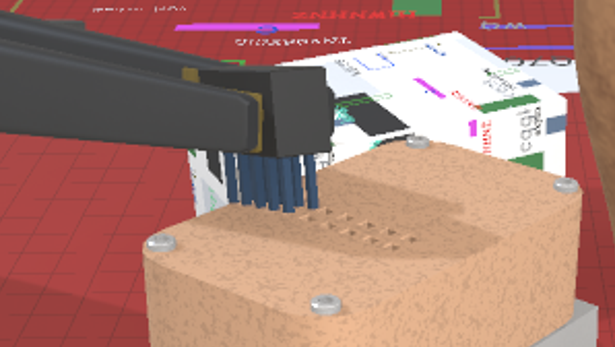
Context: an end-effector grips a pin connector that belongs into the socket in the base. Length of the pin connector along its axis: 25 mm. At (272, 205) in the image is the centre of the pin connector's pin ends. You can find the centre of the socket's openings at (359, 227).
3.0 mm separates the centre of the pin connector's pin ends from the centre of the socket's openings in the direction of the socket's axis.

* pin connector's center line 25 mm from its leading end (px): (260, 68)
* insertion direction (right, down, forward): [-0.06, 0.88, 0.47]
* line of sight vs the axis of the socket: 67 deg
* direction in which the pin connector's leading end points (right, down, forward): [0.04, 0.97, 0.25]
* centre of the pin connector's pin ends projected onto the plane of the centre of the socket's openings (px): (273, 220)
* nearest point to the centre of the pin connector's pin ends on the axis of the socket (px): (358, 213)

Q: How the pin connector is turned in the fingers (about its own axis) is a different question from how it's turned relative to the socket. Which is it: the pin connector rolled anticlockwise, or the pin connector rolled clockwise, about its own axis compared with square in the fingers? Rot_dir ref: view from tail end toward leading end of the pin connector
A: clockwise

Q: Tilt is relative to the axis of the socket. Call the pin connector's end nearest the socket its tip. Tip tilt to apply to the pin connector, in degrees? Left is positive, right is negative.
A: +4°

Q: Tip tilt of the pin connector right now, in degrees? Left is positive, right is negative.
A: -4°

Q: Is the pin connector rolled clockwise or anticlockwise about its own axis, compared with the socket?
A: clockwise

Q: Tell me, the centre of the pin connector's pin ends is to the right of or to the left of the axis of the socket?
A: left

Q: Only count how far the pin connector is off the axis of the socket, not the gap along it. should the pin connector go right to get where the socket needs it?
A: yes

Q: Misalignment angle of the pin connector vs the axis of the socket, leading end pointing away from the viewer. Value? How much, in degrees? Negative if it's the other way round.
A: -14

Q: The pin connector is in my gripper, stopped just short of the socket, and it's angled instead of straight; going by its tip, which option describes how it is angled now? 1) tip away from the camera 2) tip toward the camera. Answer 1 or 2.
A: 2

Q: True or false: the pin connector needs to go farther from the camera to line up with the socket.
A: False

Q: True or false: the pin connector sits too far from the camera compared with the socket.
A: True

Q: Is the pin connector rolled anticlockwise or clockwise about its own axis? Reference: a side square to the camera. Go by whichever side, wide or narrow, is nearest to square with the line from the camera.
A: anticlockwise
